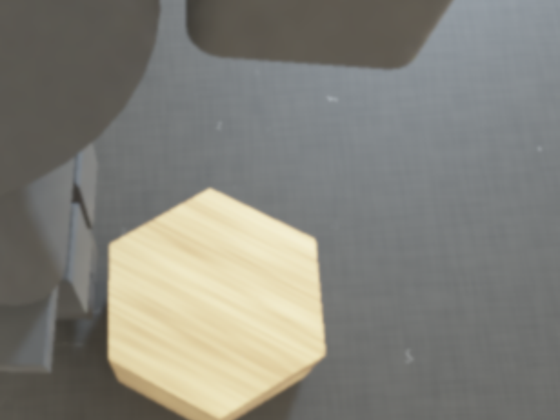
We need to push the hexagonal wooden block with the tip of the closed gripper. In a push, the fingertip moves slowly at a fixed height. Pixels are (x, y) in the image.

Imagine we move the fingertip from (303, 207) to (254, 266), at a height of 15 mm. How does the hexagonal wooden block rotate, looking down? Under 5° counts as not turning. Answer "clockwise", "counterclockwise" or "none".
none
